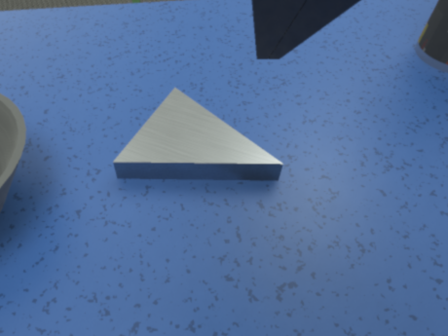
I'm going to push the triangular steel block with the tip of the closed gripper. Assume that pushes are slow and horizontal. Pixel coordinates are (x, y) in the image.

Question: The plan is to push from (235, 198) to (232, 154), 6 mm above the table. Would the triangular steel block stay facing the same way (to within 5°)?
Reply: No.
